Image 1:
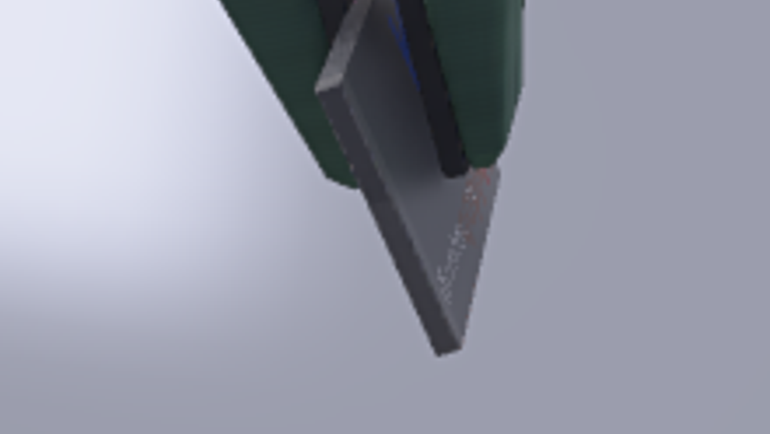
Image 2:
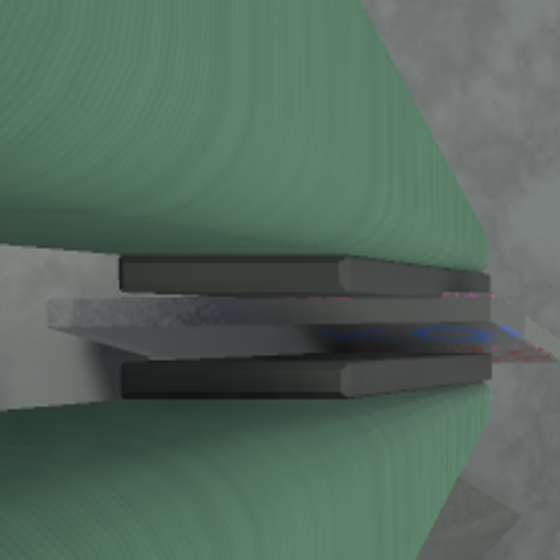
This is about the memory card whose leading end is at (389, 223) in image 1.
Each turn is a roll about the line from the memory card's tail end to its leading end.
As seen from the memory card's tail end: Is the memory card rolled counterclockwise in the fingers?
No
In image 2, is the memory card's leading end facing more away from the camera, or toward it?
Away
